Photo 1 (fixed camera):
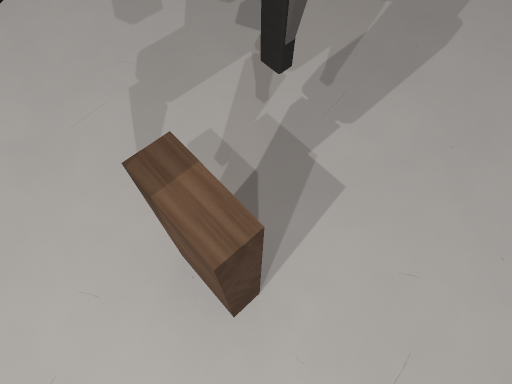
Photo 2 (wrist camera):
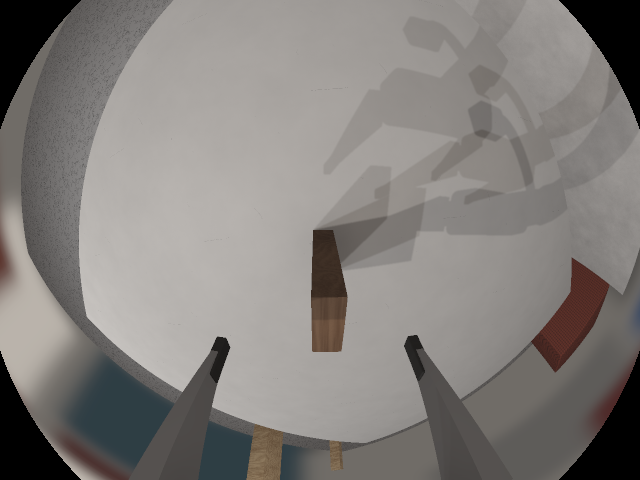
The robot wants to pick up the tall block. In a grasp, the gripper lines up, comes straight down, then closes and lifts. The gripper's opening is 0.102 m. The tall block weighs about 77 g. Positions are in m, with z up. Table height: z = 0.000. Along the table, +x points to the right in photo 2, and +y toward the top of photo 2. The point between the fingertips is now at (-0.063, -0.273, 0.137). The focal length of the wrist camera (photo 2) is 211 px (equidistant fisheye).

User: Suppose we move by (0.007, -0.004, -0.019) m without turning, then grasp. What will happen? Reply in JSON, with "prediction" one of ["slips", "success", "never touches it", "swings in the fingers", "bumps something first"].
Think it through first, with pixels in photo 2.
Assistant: Open fingertips: (248, 326) and (404, 322)
Their height above the table: 0.118 m
Way in: clear.
Between the pads: nothing. They close 0.003 m short of it.
Answer: {"prediction": "never touches it"}

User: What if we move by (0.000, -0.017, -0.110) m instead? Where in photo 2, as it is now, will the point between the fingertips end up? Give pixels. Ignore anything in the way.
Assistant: (316, 271)

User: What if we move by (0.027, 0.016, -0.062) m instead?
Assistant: (351, 266)

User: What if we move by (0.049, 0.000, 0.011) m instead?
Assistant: (407, 355)
